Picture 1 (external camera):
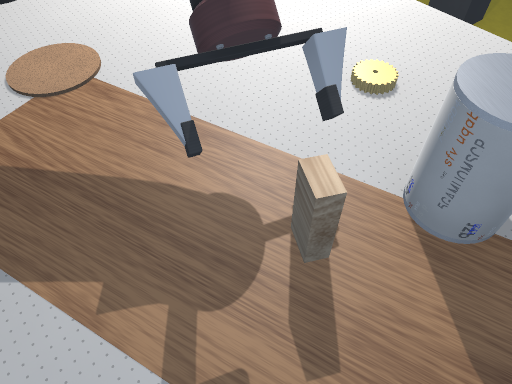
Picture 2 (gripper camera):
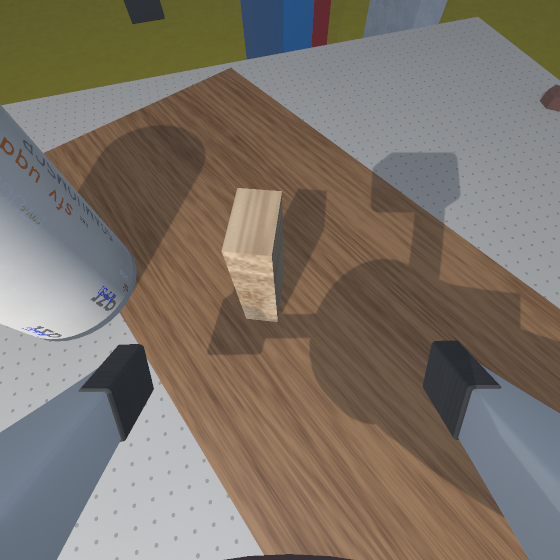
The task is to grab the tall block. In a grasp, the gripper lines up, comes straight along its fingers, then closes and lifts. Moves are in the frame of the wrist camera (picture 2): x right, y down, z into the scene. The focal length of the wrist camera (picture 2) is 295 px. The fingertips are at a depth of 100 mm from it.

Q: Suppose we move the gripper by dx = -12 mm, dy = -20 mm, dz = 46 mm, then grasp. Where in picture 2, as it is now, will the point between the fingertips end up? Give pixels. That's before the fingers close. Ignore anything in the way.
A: [261, 298]

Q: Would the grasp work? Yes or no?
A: Yes

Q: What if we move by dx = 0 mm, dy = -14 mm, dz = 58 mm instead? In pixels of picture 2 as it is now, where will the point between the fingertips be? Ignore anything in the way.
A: [284, 309]

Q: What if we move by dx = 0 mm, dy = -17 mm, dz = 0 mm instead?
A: [286, 315]

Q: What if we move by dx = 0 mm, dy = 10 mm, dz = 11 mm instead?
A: [286, 384]
